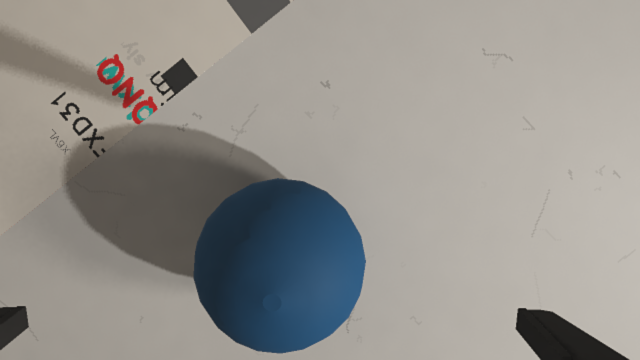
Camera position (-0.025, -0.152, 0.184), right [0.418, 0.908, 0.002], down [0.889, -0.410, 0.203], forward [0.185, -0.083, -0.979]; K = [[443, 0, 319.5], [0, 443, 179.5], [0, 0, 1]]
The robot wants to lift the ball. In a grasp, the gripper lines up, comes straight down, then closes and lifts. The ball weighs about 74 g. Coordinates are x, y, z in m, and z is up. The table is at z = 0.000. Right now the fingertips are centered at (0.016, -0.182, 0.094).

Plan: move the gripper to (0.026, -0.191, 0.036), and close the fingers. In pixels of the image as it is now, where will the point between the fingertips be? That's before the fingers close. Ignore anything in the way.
(280, 268)

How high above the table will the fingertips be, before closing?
0.036 m

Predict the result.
It's held firmly, and lifts cleanly.

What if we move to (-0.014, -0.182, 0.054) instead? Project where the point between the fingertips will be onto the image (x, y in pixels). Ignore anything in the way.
(241, 164)

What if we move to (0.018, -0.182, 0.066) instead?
(286, 274)

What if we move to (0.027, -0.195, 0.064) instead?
(260, 314)

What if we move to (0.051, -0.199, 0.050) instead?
(287, 356)

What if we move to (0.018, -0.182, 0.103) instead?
(272, 347)

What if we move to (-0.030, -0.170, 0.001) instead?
(273, 94)

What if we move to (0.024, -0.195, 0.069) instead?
(253, 315)
